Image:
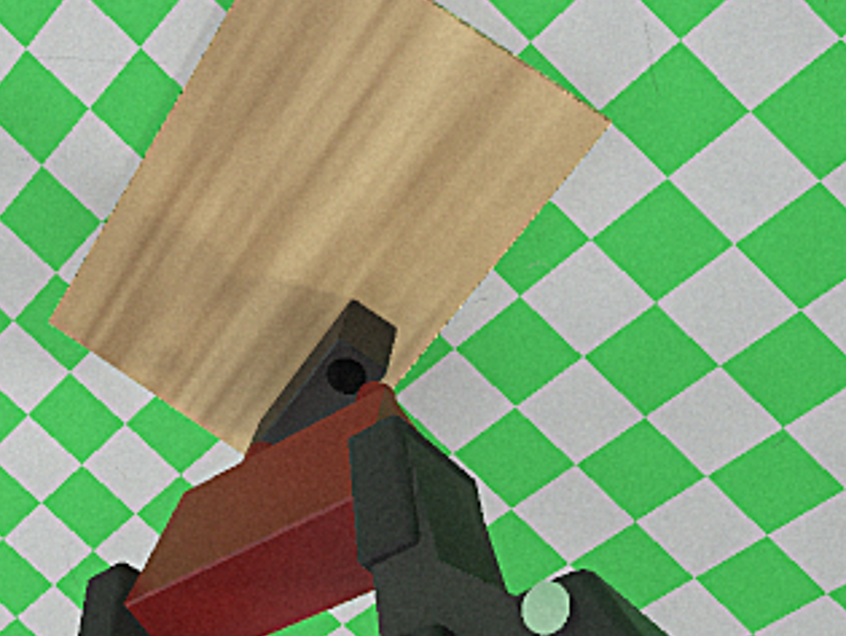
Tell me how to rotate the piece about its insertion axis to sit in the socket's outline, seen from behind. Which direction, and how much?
Counterclockwise, 21 degrees
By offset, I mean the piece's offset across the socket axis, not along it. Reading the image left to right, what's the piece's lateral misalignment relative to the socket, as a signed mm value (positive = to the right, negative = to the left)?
+1.8 mm
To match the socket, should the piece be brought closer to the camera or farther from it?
Farther
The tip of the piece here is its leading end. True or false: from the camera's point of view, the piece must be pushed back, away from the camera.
True
